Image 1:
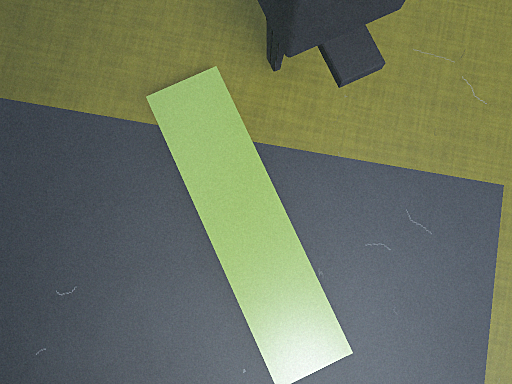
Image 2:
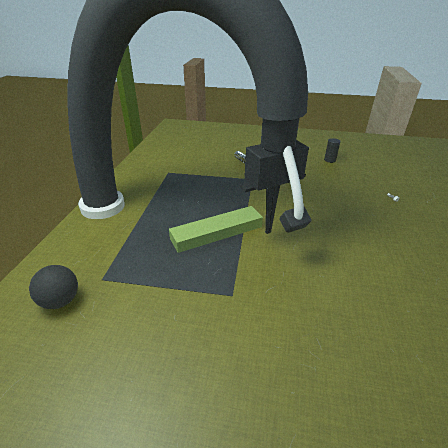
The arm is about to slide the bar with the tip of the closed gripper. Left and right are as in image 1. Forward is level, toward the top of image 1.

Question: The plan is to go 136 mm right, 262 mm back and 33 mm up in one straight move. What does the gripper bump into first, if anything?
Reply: Nothing
